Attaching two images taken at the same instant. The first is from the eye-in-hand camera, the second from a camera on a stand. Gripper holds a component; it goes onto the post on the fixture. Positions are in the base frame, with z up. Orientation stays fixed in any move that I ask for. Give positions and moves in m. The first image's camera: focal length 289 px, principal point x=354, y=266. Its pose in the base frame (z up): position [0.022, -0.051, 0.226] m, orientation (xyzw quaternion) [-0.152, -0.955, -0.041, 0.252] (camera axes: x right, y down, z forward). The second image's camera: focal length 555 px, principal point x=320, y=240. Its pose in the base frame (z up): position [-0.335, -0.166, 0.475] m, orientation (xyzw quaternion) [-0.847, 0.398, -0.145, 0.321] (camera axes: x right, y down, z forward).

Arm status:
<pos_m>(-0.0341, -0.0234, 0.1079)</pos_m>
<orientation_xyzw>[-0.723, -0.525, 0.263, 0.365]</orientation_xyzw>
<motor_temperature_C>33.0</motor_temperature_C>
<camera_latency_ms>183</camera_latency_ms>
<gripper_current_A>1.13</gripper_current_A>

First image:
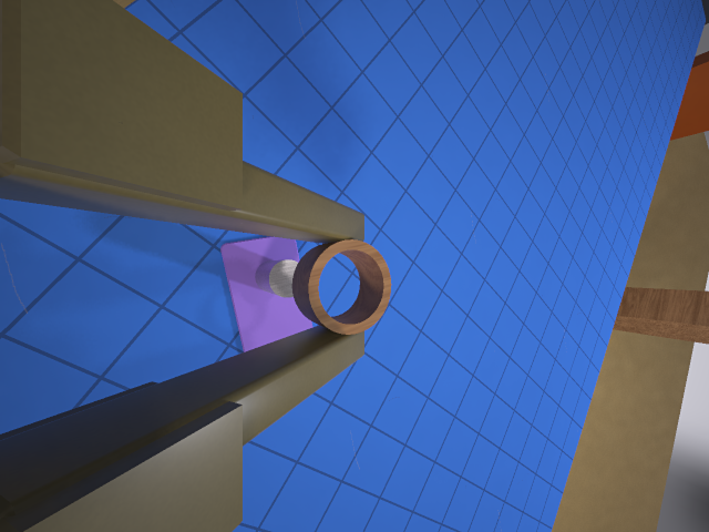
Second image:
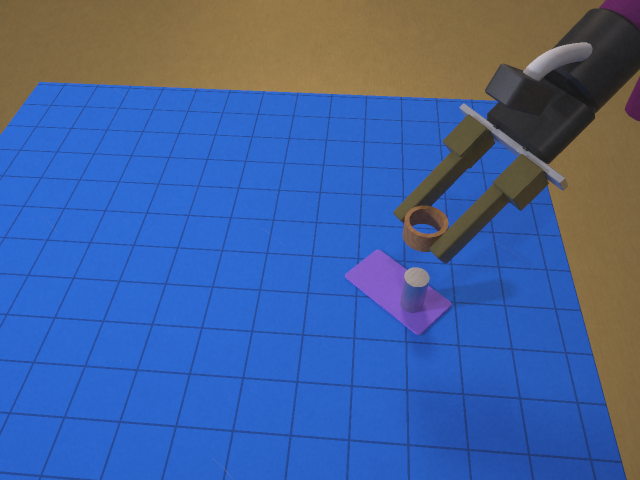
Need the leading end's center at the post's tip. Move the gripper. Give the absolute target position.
(-0.0323, -0.0240, 0.0470)
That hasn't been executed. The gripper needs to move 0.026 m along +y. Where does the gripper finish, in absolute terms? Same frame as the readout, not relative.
(-0.0341, 0.0026, 0.1079)
